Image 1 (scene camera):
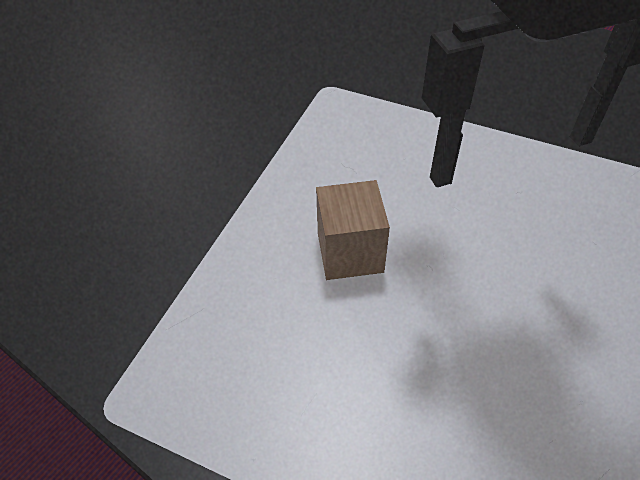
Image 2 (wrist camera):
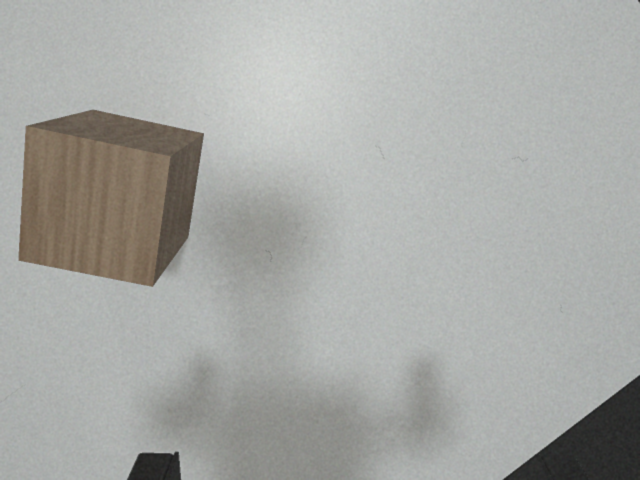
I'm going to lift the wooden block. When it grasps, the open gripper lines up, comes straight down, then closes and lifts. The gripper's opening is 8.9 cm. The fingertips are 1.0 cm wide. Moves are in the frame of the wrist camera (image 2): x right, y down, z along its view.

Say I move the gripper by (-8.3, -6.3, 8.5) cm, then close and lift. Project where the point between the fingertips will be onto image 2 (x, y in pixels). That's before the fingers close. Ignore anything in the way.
(137, 226)

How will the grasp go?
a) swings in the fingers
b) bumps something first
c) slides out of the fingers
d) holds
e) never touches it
d

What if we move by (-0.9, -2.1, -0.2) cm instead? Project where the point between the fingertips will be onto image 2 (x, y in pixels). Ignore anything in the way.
(318, 387)
